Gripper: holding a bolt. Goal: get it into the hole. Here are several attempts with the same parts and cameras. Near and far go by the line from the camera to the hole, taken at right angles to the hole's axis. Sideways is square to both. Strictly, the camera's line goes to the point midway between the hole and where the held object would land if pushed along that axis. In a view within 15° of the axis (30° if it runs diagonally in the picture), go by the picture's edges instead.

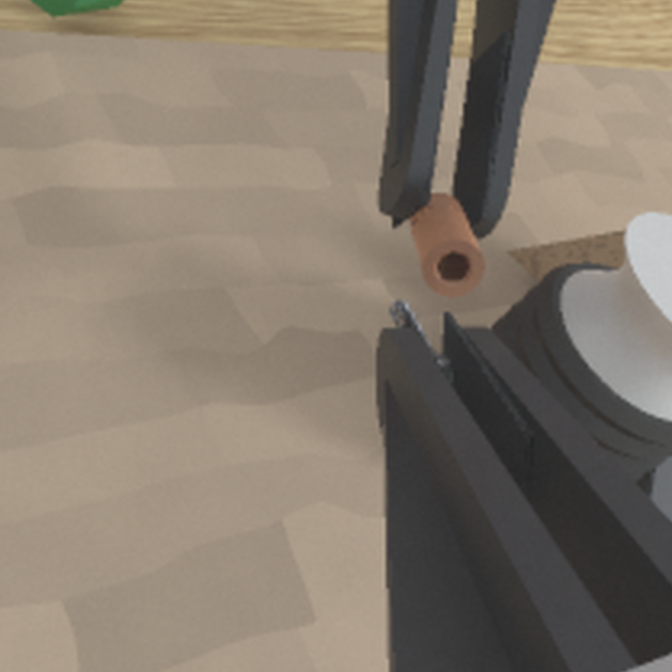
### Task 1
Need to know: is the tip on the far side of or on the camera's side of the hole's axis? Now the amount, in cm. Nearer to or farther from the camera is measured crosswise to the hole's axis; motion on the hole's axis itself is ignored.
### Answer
0.34 cm to the far side

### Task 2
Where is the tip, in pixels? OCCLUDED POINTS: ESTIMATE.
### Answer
(399, 309)

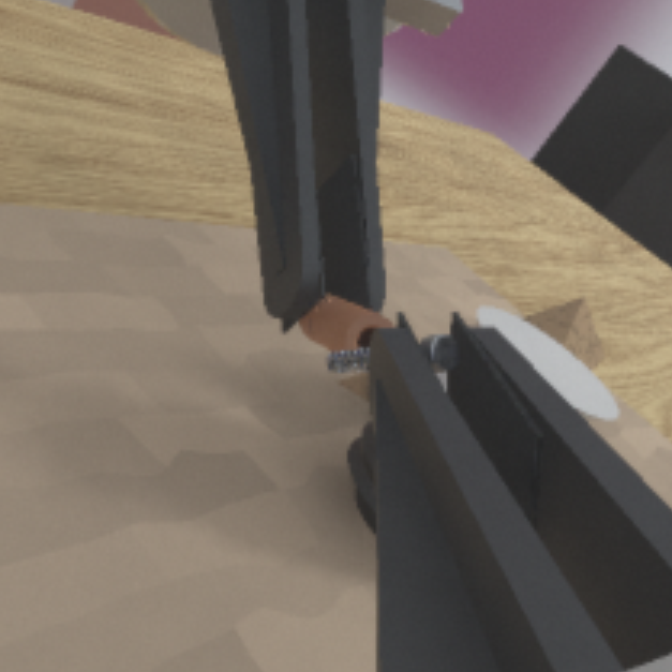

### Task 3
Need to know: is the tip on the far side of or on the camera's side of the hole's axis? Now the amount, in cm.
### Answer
0.78 cm to the camera's side

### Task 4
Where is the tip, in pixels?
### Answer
(334, 362)

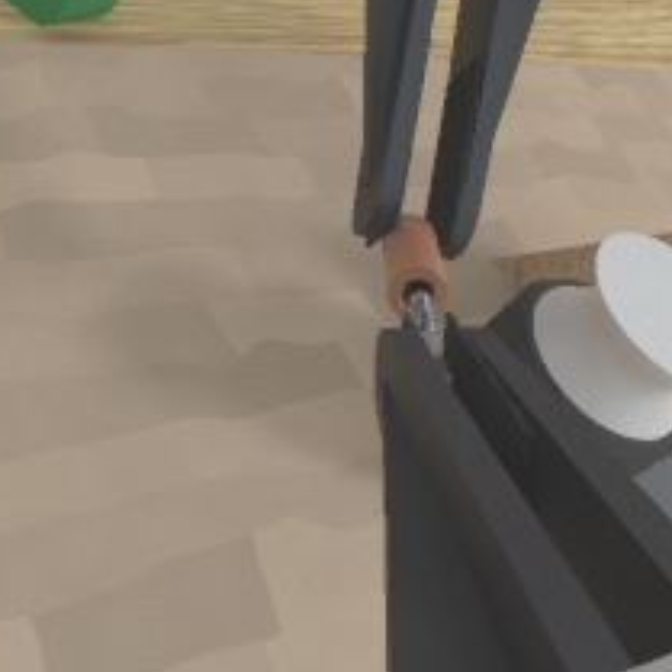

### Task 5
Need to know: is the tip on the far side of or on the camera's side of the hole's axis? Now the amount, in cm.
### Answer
0.01 cm to the far side

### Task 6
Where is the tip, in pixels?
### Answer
(419, 300)

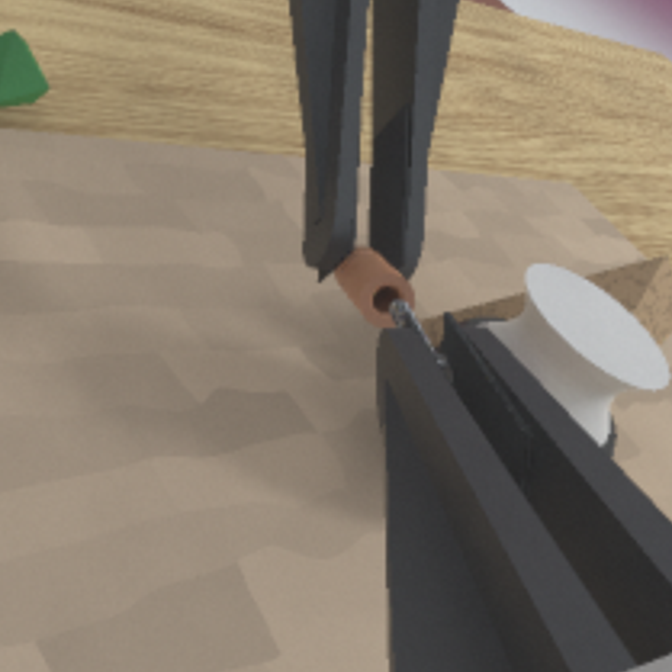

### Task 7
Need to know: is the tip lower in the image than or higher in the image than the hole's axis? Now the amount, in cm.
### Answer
0.15 cm higher

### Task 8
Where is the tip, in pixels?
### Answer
(399, 309)

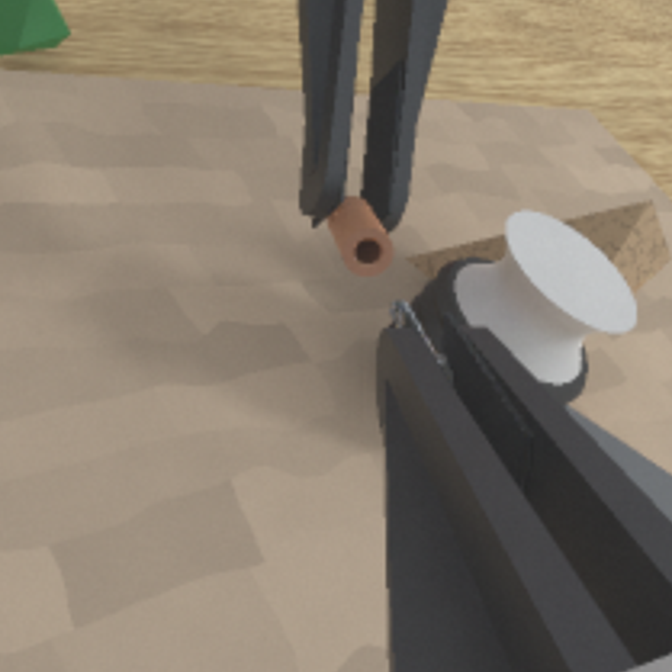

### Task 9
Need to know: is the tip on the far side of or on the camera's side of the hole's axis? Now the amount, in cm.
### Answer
0.00 cm

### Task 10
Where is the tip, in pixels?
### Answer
(399, 309)

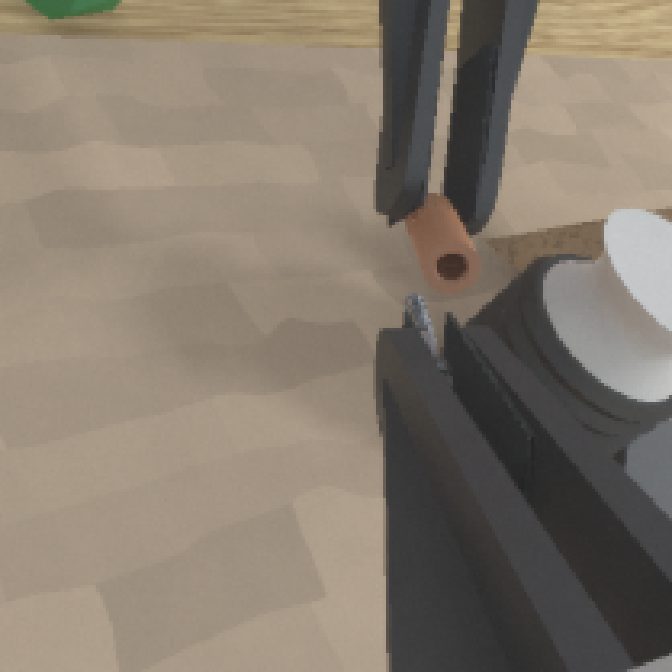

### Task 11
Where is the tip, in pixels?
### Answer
(413, 302)

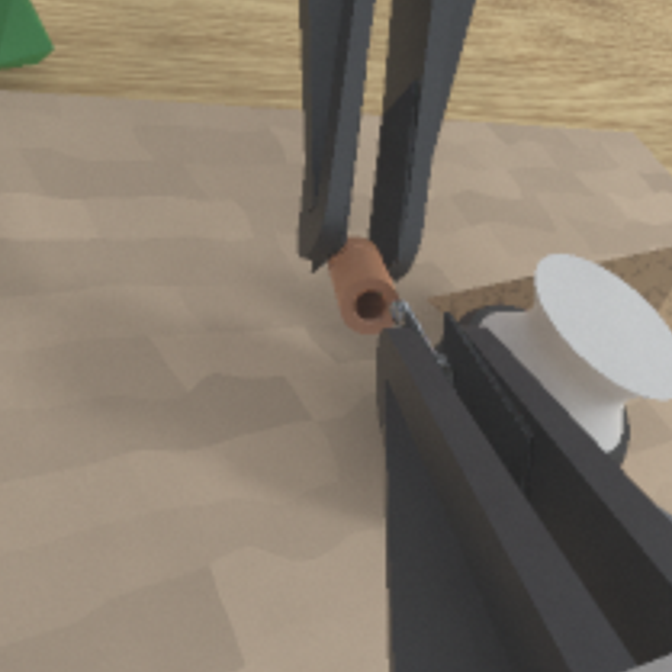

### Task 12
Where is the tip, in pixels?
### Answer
(399, 309)

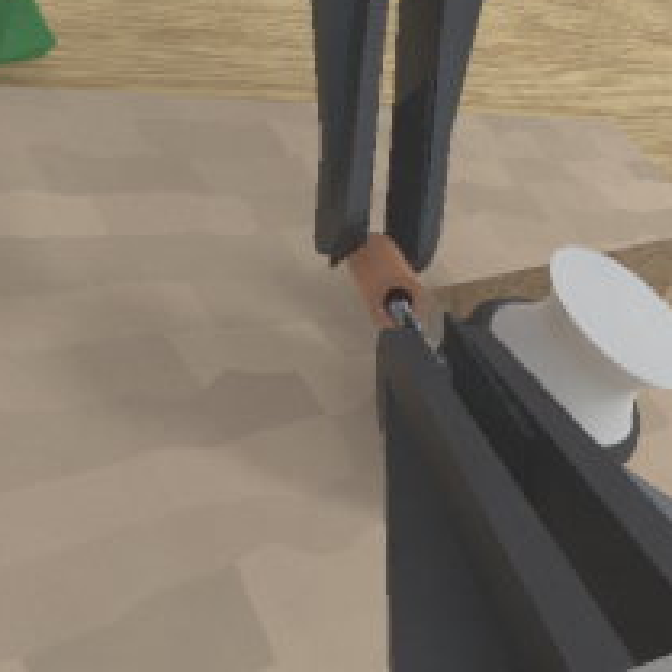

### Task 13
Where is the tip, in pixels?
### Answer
(399, 309)
